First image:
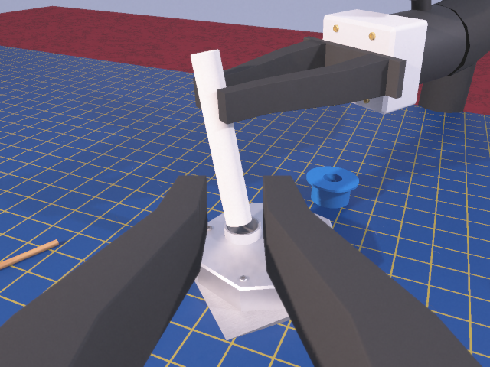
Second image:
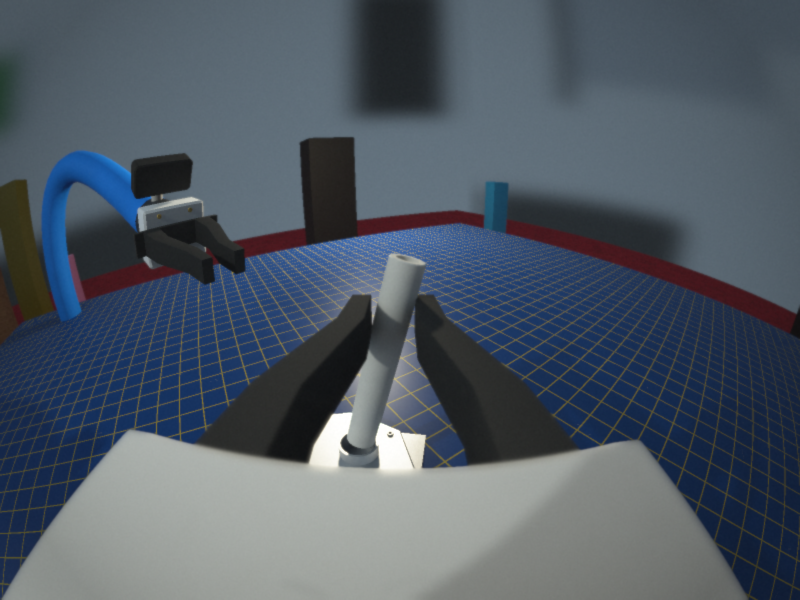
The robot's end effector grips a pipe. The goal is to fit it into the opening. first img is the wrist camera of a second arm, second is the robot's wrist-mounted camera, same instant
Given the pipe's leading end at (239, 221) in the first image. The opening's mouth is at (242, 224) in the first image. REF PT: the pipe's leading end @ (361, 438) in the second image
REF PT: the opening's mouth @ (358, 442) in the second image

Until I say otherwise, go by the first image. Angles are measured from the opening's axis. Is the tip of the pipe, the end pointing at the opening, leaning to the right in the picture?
Yes

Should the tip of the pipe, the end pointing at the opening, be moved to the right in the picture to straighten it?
No

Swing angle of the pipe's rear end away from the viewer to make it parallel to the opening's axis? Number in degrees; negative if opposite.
-12.2

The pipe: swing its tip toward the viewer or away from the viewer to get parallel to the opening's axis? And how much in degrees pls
12.2 degrees away
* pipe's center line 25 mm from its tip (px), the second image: (369, 406)
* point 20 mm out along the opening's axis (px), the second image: (355, 416)
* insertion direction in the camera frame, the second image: [0.00, 0.95, 0.32]
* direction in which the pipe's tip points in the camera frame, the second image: [-0.24, 0.92, 0.31]
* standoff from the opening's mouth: 2.2 mm
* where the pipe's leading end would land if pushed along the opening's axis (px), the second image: (361, 440)
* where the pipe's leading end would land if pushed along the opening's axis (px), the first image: (239, 224)
